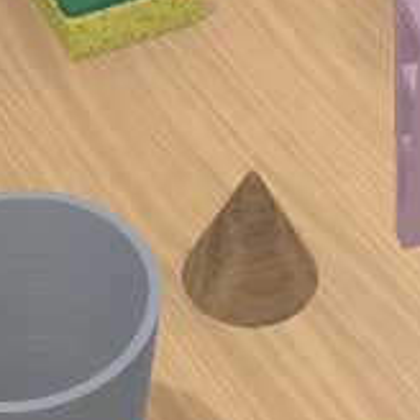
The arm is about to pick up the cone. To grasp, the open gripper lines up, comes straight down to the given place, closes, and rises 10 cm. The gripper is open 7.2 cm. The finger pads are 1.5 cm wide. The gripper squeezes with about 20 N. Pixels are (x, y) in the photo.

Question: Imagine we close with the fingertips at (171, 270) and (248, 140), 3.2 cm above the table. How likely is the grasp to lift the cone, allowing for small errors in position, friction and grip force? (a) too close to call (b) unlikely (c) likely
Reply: b
